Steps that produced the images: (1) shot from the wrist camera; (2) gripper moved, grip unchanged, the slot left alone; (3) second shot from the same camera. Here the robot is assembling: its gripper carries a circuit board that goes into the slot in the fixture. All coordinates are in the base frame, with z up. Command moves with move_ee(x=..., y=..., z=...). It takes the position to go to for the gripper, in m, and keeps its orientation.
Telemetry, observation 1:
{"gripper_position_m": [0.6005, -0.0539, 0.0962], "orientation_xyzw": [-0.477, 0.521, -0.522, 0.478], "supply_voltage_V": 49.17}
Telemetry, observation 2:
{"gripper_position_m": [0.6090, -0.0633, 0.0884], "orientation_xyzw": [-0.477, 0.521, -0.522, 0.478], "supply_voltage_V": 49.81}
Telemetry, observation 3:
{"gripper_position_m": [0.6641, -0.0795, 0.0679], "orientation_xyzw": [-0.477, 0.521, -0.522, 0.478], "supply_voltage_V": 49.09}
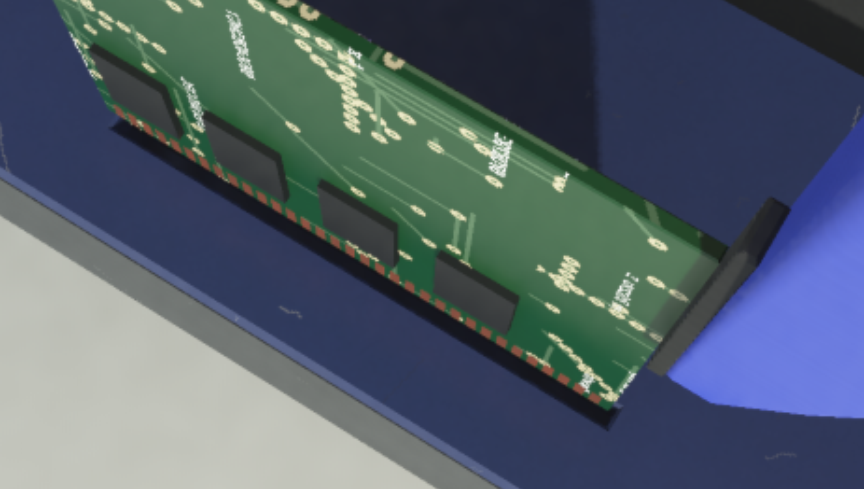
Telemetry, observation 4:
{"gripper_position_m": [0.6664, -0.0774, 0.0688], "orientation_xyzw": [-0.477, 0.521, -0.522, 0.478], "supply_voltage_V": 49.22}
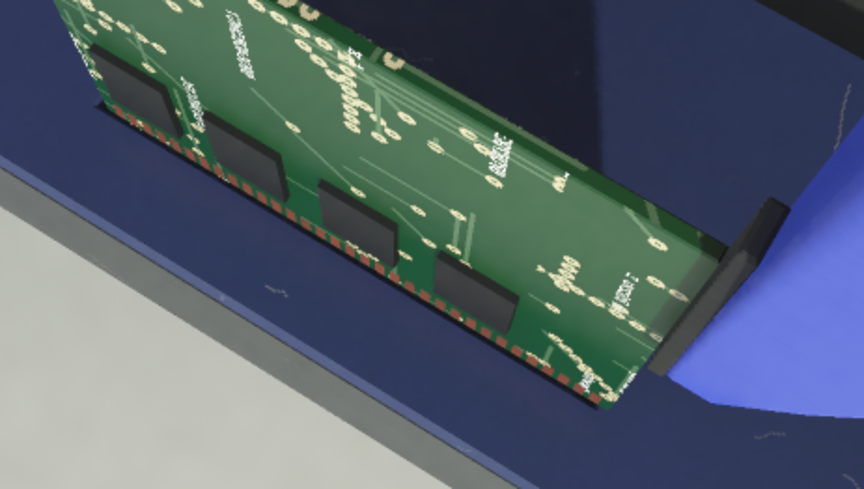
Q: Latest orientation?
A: [-0.477, 0.521, -0.522, 0.478]
